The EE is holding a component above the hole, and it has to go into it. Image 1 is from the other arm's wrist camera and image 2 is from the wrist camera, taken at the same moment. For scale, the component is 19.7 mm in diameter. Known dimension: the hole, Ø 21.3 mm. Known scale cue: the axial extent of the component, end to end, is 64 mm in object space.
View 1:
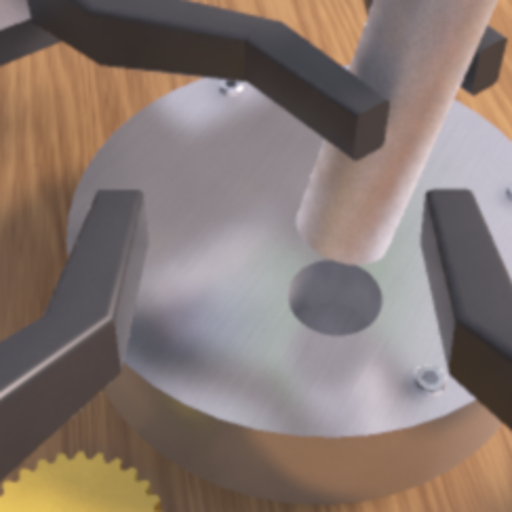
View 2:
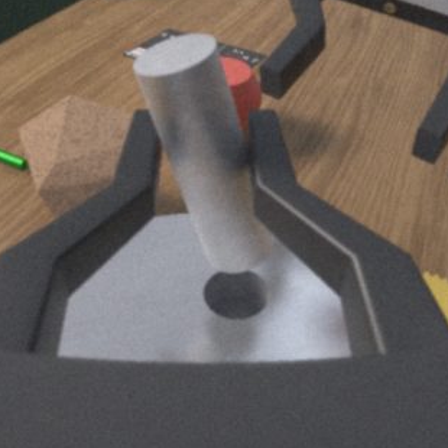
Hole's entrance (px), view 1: (334, 296)
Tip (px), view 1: (342, 231)
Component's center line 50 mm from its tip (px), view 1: (427, 18)
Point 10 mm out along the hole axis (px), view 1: (338, 268)
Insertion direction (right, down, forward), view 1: [-0.02, 0.70, 0.71]
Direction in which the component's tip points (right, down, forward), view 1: [-0.25, 0.77, 0.58]
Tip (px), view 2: (239, 247)
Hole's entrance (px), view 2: (236, 293)
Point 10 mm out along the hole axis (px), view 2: (237, 273)
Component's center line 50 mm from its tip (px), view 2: (191, 103)
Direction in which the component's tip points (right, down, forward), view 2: [0.28, 0.83, 0.48]
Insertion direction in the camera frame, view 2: [0.01, 0.85, 0.53]
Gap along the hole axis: 21.9 mm
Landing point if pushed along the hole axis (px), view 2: (236, 293)
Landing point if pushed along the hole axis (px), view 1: (334, 296)

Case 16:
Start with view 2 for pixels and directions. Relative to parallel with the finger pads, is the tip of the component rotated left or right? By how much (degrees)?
Right, 16°

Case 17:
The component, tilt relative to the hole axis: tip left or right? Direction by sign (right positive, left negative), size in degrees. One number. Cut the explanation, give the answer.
+16
